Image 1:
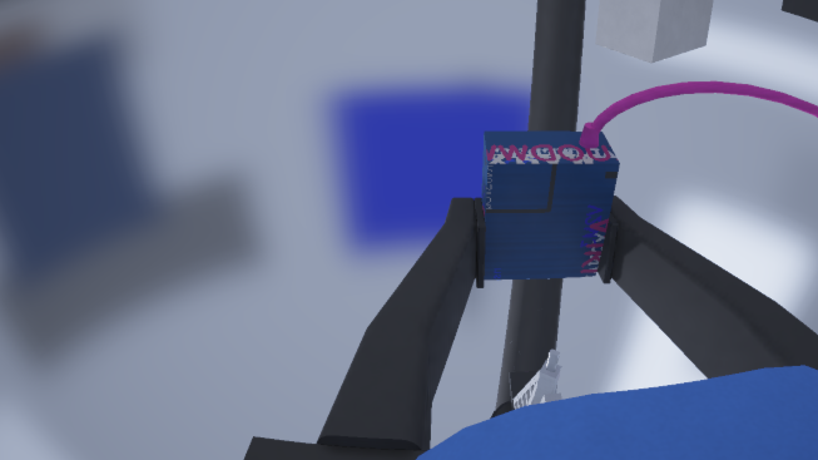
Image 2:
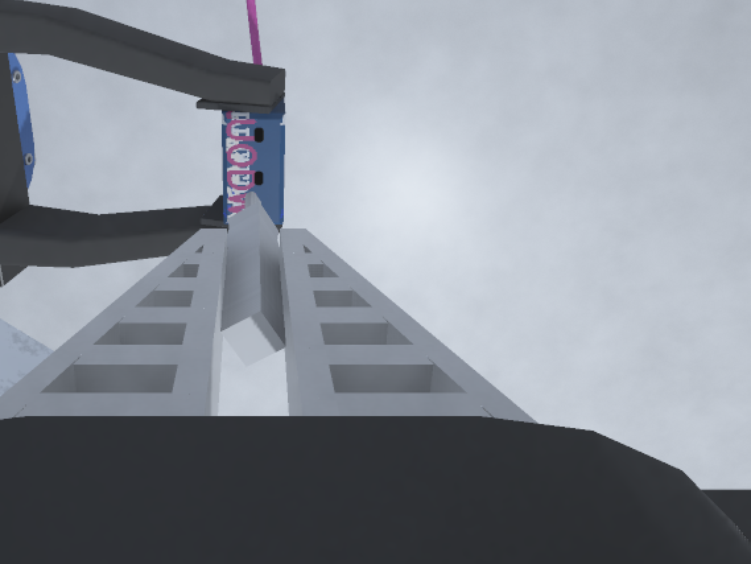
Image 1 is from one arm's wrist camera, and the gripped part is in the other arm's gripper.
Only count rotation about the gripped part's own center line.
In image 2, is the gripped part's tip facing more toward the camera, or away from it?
away

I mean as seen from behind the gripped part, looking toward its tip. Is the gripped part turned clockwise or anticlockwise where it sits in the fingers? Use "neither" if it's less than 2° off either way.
anticlockwise
